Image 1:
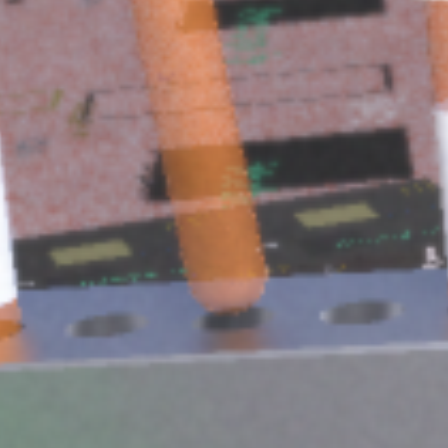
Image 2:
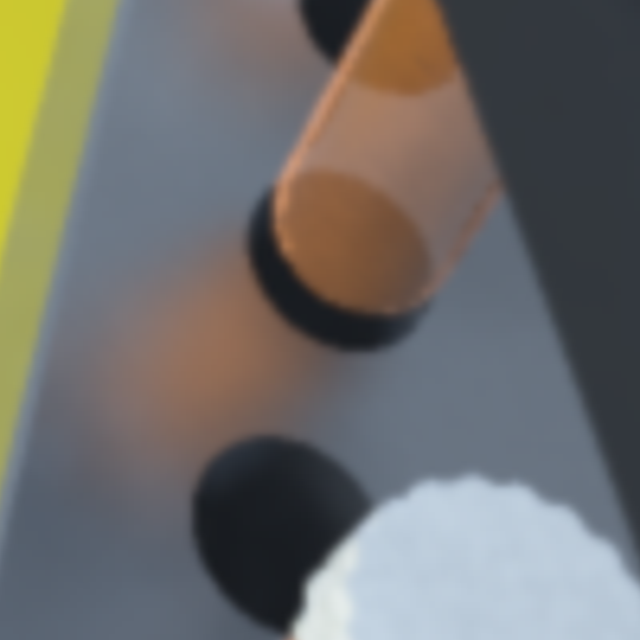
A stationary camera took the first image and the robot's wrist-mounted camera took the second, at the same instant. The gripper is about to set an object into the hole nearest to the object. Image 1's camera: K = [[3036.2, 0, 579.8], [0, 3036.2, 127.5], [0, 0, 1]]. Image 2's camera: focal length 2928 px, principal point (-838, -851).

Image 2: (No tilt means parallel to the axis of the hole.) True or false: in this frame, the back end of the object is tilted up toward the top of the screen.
True
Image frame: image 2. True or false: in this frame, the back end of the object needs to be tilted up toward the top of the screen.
False
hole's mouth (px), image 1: (234, 319)
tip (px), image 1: (234, 311)
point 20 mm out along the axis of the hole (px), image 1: (216, 157)
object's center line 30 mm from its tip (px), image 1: (185, 71)
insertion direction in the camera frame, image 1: [0.08, 0.97, 0.22]
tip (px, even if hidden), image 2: (345, 256)
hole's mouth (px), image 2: (339, 259)
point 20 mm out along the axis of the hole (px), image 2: (439, 133)
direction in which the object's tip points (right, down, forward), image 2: [0.05, 0.69, 0.72]
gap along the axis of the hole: 1 mm
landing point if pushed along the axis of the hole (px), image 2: (341, 261)
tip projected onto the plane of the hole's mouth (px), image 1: (234, 318)
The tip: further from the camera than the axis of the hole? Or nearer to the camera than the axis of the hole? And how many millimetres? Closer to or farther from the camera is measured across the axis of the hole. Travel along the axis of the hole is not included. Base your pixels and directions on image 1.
0 mm
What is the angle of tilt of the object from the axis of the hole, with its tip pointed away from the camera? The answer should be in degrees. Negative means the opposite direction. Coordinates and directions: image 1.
0
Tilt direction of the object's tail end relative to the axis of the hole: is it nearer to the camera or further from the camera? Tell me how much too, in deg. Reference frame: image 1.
0°
